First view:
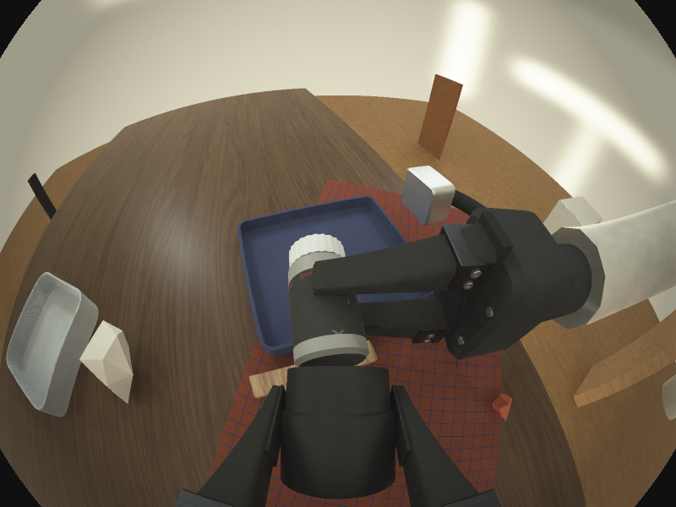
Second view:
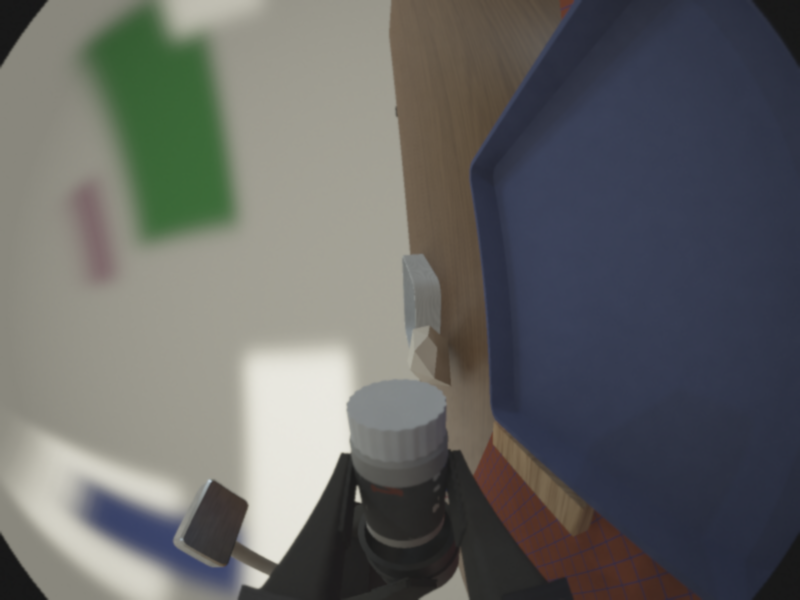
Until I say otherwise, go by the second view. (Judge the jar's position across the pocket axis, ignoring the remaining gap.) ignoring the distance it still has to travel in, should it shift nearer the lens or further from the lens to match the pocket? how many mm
nearer the lens, 2 mm

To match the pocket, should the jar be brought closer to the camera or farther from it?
Closer

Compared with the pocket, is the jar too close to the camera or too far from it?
Too far

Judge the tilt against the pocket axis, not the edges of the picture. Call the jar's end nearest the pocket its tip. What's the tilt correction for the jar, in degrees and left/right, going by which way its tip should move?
7° right

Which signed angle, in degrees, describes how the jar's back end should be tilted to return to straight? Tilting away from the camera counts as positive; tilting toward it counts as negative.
-8°
